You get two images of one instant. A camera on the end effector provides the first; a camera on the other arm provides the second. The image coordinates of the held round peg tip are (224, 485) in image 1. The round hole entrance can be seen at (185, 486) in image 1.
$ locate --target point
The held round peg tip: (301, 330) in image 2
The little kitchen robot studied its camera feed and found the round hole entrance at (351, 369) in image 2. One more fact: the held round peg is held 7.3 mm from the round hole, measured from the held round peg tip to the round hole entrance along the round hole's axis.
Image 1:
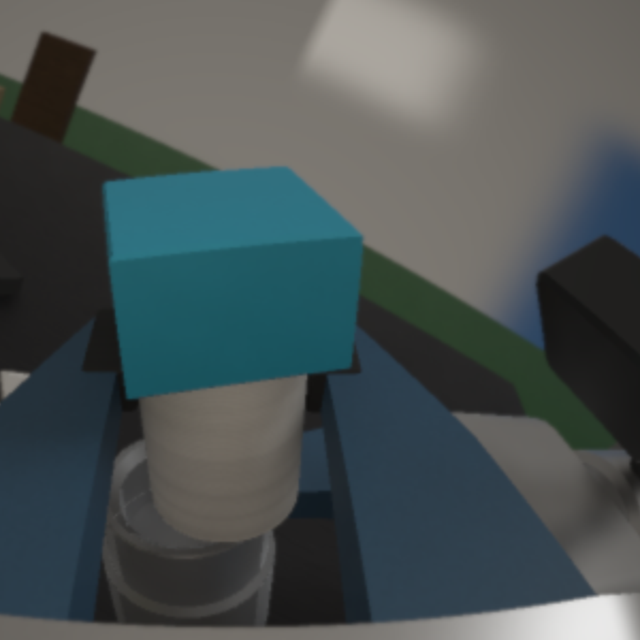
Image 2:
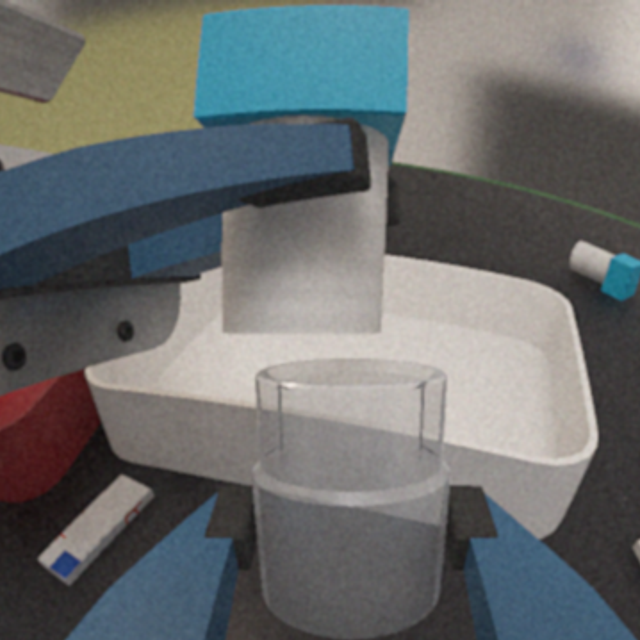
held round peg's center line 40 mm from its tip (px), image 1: (218, 271)
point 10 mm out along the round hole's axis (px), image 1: (183, 448)
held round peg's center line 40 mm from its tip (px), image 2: (309, 95)
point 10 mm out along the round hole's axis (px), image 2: (351, 311)
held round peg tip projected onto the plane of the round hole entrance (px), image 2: (302, 375)
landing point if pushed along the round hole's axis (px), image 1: (224, 513)
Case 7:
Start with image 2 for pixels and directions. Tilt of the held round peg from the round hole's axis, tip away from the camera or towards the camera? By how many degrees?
towards, 1°
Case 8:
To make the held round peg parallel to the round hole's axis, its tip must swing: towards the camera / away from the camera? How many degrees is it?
away, 1°
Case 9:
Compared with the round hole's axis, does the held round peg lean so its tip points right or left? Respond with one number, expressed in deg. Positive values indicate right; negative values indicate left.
-2
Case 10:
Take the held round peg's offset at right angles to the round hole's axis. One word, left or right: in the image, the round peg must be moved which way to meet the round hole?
right
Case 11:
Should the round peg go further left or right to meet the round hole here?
right
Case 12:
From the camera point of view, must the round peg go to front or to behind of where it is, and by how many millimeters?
To behind, 5.5 mm
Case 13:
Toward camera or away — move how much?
5.5 mm away from the camera.
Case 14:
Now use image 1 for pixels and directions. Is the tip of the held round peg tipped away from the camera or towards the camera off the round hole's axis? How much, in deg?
towards, 1°
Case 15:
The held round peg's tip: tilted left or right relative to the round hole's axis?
right
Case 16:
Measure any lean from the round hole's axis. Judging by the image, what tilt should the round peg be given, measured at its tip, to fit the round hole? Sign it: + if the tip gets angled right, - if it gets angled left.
-2°
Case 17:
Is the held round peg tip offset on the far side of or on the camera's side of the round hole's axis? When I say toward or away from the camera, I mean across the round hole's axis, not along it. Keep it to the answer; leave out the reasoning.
camera's side
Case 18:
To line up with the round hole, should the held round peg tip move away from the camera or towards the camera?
away
